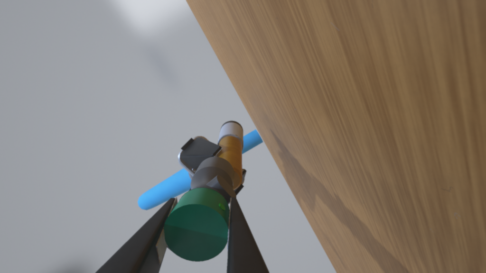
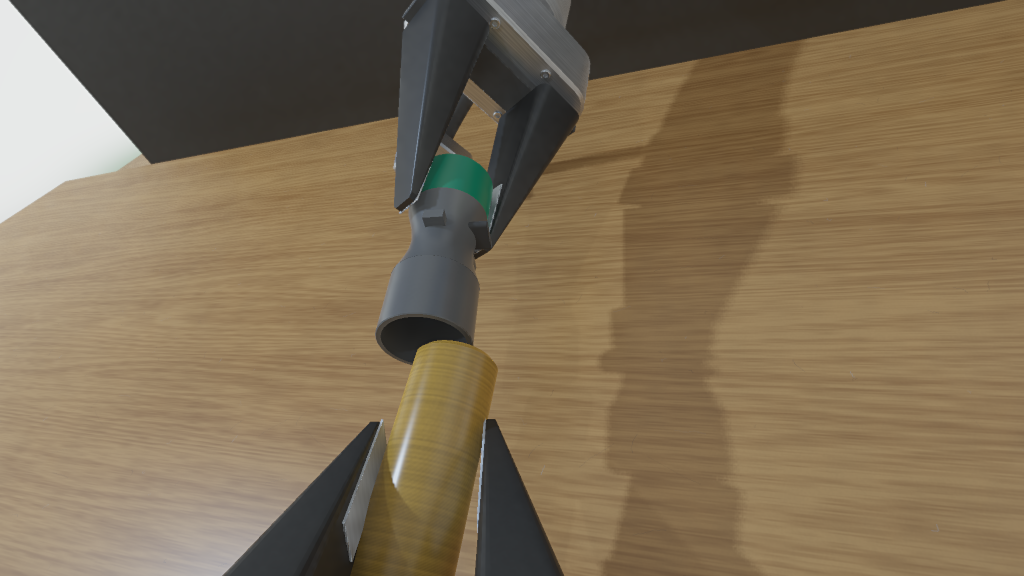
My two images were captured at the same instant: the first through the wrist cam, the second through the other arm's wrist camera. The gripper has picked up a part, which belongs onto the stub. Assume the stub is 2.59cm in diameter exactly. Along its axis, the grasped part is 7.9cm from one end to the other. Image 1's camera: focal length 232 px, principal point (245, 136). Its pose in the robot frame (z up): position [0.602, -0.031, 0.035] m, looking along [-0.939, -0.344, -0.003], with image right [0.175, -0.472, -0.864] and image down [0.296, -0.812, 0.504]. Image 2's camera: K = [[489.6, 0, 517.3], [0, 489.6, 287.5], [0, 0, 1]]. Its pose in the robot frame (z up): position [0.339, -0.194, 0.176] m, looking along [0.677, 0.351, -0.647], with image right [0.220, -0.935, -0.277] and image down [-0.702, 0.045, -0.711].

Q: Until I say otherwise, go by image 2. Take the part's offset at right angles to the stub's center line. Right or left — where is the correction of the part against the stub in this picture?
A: Right

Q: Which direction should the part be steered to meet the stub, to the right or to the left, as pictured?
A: It should be steered to the right.

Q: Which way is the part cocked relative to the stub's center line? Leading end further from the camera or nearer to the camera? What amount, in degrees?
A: Nearer, 7.9°

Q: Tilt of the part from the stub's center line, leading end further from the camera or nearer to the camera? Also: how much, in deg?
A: Nearer, 7.9°
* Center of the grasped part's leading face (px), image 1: (215, 174)
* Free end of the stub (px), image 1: (227, 180)
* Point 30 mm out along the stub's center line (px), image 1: (225, 202)
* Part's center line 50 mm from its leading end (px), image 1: (205, 204)
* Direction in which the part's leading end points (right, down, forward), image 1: [0.00, -0.22, 0.98]
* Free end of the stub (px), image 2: (458, 357)
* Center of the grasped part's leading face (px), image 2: (424, 342)
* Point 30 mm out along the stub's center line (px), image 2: (479, 280)
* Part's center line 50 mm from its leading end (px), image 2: (445, 233)
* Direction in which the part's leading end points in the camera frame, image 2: [-0.04, 0.76, -0.65]
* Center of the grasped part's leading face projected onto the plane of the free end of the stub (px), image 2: (422, 350)
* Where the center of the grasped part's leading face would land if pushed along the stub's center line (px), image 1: (216, 172)

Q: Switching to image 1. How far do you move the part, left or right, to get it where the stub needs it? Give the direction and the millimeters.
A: 10.1 mm right

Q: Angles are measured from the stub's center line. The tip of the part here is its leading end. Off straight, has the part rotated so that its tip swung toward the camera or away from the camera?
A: Away from the camera

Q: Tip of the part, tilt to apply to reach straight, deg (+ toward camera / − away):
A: 9.4°

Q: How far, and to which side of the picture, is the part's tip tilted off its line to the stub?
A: 2.7° to the right
